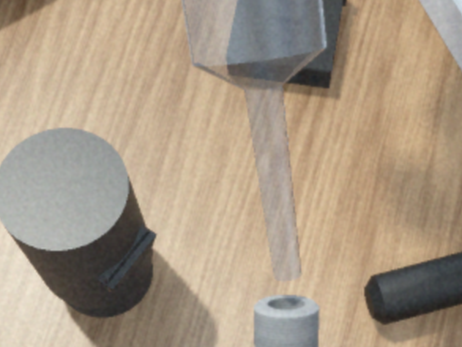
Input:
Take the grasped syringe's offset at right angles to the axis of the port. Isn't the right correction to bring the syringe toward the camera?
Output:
Yes
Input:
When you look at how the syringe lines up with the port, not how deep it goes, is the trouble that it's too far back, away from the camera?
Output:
Yes
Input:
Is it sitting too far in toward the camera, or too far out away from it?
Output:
Too far out away from it
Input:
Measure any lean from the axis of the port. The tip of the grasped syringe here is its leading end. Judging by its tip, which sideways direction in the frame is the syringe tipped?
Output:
Right
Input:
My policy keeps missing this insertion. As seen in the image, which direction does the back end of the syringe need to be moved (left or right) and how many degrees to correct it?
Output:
Right, 7 degrees
